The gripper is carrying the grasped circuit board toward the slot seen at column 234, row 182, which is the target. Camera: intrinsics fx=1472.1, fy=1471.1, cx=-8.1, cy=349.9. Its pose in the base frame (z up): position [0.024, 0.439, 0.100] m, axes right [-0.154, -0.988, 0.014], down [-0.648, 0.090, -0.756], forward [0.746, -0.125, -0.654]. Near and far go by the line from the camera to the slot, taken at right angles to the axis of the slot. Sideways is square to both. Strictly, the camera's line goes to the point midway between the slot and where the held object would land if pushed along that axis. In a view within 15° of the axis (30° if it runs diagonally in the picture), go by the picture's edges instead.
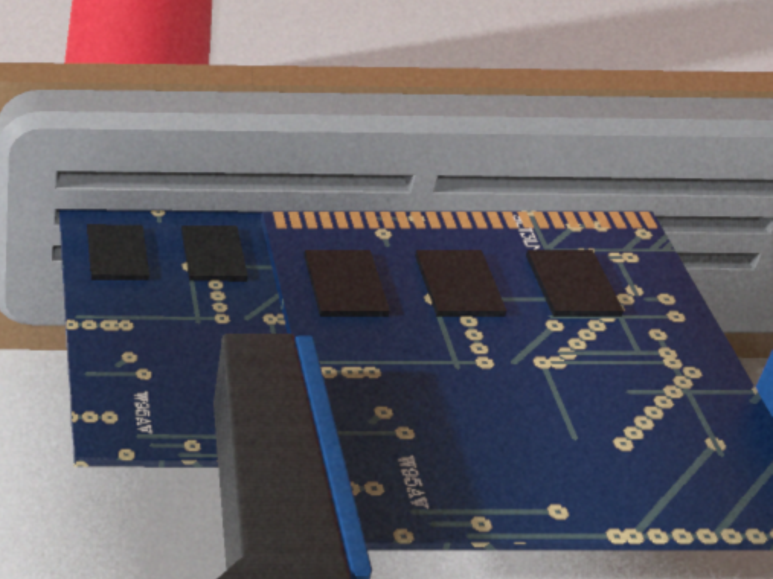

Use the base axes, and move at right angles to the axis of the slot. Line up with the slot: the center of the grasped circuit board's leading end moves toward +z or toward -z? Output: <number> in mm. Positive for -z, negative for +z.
11
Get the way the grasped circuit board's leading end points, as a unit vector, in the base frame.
[0.99, -0.15, 0.00]
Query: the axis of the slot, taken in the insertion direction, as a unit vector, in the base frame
[0.99, -0.15, 0.00]
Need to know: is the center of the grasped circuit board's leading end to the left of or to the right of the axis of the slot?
right
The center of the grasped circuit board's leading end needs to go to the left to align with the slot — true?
yes
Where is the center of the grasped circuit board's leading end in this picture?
[455, 214]
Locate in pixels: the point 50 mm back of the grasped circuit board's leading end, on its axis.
[567, 490]
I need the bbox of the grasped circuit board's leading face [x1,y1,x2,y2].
[265, 209, 647, 219]
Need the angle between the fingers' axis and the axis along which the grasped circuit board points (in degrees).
0°
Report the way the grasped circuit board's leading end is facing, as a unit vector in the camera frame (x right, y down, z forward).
[0.00, -0.65, 0.76]
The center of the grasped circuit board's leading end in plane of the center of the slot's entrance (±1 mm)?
no
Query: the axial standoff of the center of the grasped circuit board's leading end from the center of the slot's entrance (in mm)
23 mm
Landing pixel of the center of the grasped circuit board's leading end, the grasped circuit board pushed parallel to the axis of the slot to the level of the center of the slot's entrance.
[418, 122]
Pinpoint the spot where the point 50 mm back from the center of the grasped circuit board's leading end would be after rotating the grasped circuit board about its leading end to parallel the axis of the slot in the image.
[567, 490]
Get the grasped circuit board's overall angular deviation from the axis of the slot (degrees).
0°
